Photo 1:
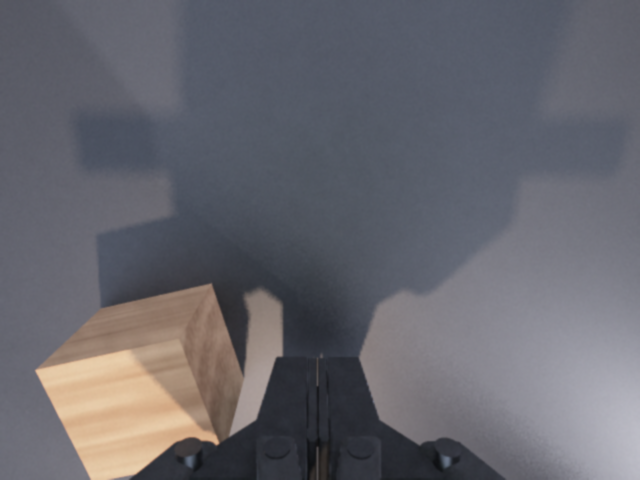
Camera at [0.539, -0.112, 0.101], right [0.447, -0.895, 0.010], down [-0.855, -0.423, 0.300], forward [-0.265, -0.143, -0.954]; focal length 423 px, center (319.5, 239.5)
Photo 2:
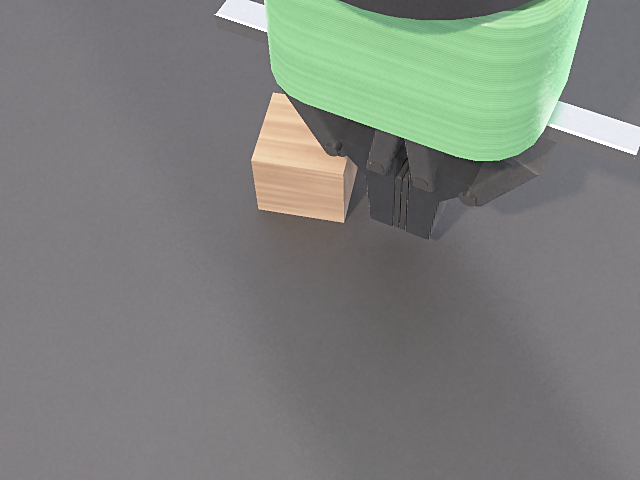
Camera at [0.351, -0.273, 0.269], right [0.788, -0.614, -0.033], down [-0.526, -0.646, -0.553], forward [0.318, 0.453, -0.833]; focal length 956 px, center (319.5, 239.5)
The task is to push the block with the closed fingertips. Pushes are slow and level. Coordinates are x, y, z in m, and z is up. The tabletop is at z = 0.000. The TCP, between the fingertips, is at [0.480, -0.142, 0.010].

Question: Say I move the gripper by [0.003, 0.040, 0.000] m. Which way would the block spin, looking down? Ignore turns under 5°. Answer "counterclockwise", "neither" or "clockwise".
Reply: counterclockwise

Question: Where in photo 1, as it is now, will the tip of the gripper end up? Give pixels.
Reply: [171, 307]

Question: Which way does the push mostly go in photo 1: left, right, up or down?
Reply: left

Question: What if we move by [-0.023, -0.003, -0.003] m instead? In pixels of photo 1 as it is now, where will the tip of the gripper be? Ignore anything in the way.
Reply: [289, 443]

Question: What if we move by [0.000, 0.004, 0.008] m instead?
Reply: [300, 397]
